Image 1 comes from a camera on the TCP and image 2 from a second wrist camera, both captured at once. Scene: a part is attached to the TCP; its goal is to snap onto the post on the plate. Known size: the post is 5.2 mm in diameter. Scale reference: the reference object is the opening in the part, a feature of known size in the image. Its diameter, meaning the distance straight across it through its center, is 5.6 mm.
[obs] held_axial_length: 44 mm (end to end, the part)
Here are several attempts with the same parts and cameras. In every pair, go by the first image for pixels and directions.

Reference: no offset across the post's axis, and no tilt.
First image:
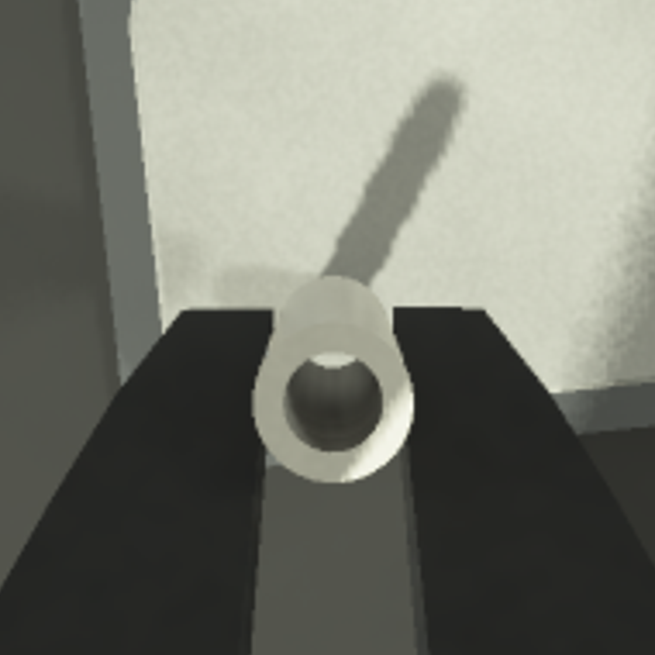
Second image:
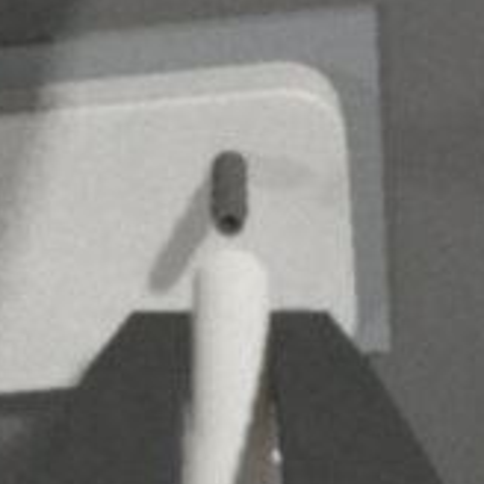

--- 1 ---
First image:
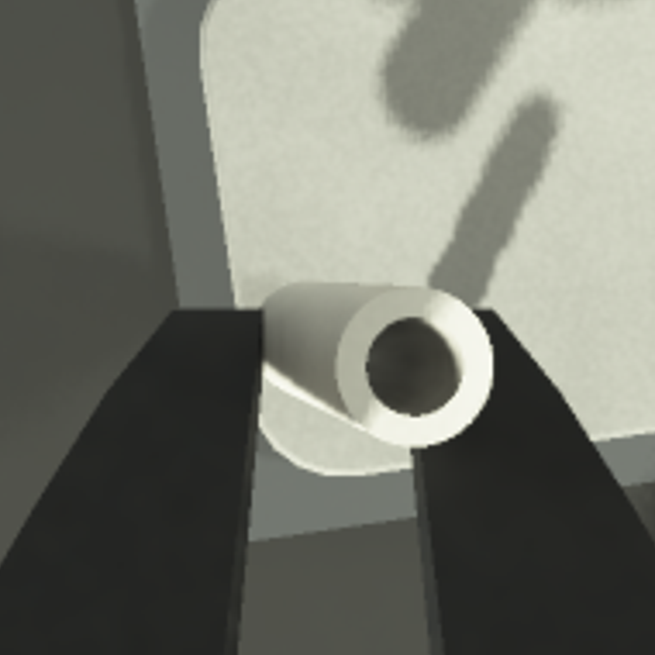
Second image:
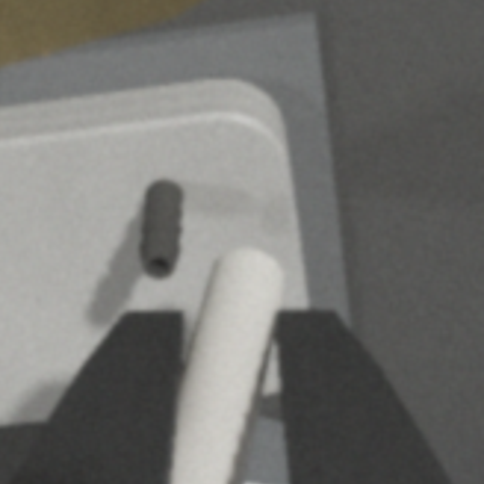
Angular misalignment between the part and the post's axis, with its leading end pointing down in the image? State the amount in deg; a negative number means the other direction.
0.3

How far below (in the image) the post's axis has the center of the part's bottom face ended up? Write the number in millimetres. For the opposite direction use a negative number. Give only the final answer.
-1.2

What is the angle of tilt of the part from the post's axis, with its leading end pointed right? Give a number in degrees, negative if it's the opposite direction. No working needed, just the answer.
-8.8
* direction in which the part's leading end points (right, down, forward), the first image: [-0.16, 0.01, 0.99]
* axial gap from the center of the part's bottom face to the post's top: 0.8 mm

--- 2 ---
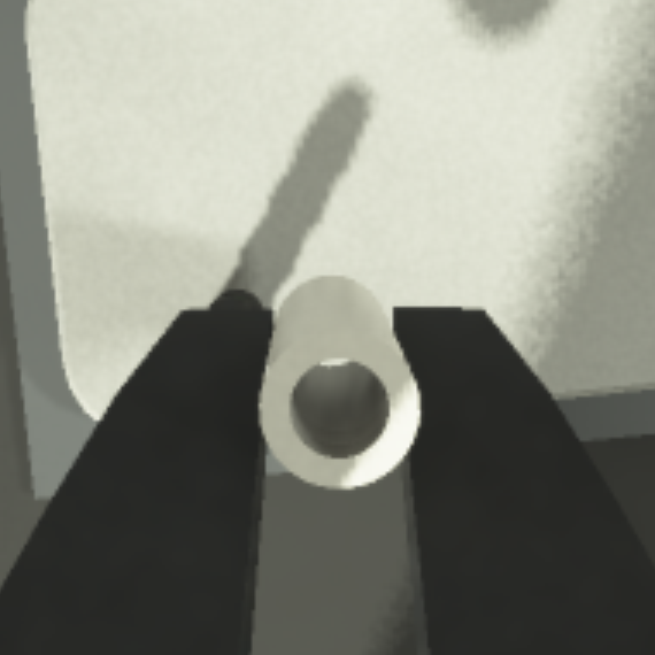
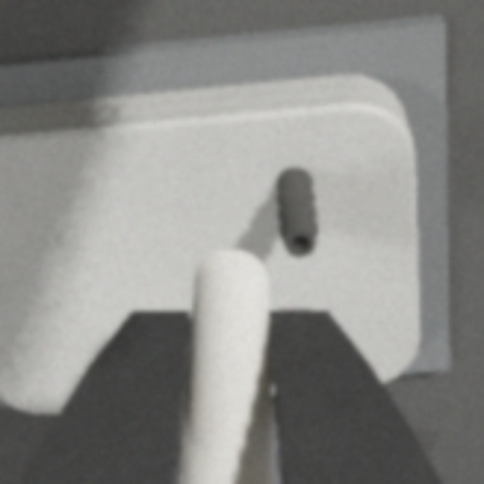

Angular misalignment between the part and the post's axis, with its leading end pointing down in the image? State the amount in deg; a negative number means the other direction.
-0.5

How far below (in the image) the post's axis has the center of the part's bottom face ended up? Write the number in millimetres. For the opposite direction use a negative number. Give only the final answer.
-0.8

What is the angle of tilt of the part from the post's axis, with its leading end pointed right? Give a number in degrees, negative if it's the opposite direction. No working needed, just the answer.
-0.7
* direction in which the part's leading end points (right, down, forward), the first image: [-0.02, -0.05, 1.00]
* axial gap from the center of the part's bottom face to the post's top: 7.4 mm

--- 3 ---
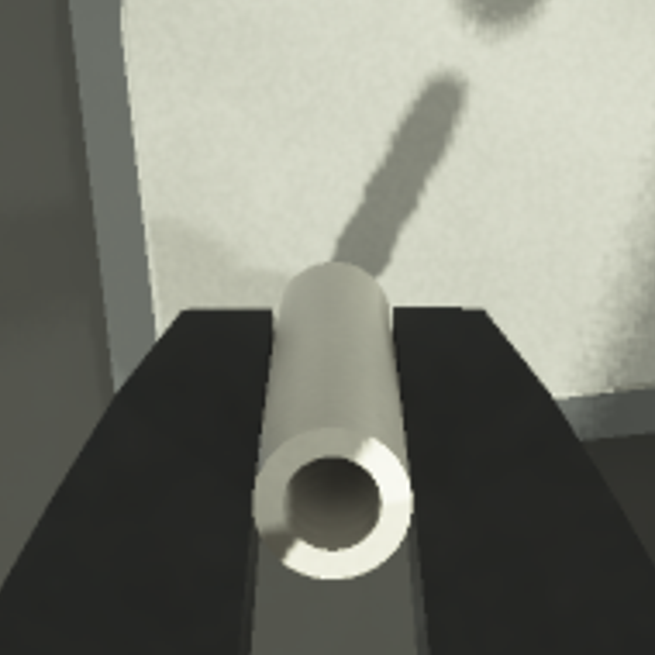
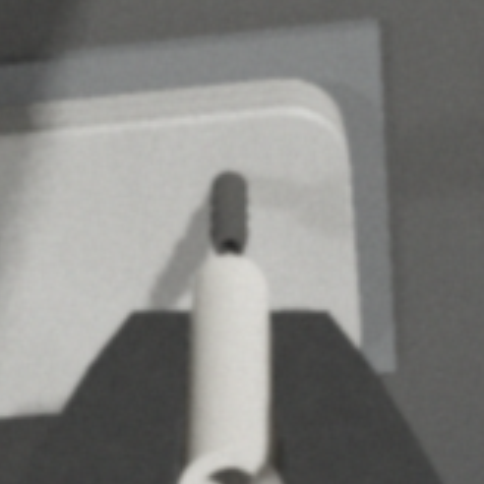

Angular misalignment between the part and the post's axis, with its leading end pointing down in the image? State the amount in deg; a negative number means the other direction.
-9.2

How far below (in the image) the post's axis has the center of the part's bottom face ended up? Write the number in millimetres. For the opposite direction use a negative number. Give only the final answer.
-1.2

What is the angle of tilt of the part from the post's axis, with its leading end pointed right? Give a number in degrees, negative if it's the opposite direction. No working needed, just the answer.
0.1
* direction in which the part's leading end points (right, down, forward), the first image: [-0.01, -0.20, 0.98]
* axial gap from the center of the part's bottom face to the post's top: 7.8 mm

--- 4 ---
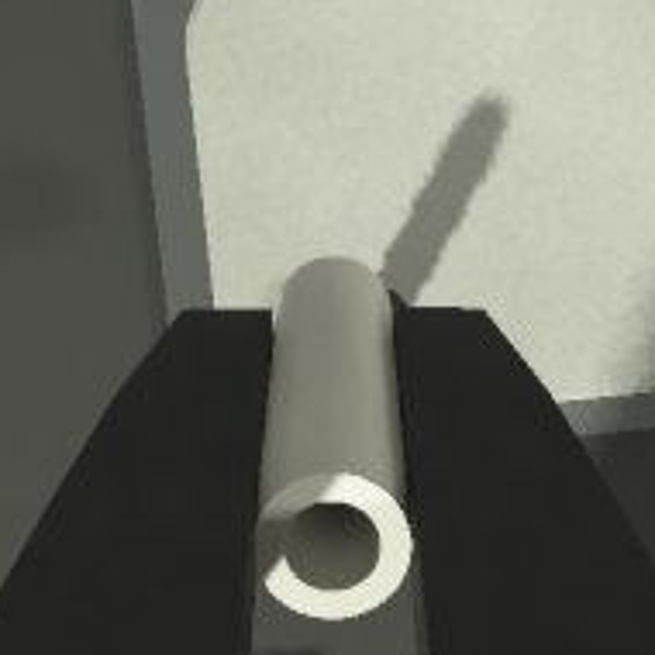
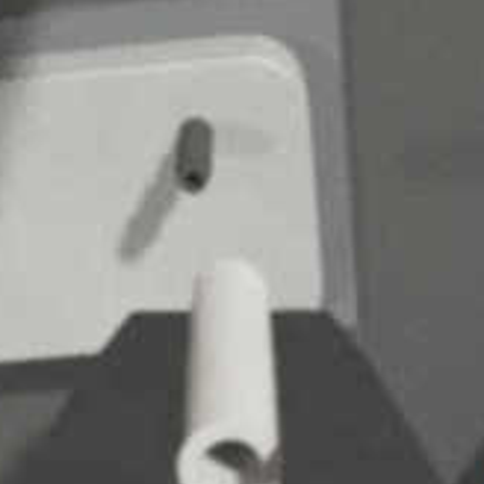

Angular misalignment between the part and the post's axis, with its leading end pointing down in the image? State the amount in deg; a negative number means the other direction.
-10.4

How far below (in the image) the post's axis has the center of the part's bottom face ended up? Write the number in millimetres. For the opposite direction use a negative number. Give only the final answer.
-5.2

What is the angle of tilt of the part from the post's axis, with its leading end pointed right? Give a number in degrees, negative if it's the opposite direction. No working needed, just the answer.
0.2
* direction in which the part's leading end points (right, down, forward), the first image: [0.00, -0.27, 0.96]
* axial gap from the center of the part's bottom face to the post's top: 20.9 mm
